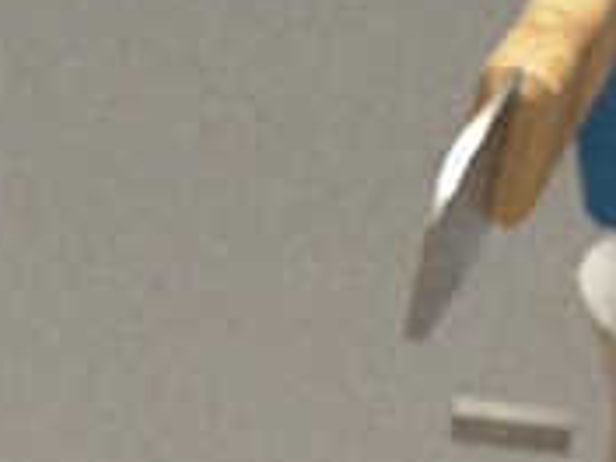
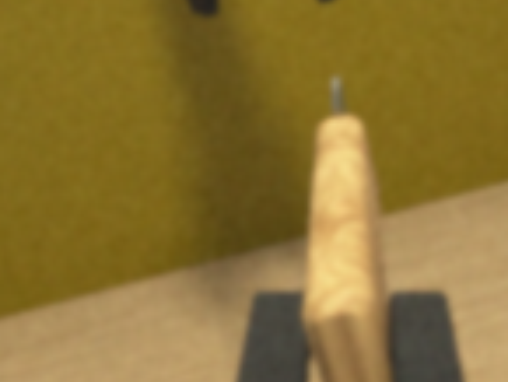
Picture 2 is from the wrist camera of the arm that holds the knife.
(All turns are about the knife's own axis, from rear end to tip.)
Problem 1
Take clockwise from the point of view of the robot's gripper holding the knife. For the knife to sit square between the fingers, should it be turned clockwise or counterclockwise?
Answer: Clockwise
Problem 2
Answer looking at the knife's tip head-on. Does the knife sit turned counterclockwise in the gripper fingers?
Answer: No
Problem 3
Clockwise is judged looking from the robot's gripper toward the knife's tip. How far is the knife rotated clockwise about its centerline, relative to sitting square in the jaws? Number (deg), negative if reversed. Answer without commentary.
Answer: -13
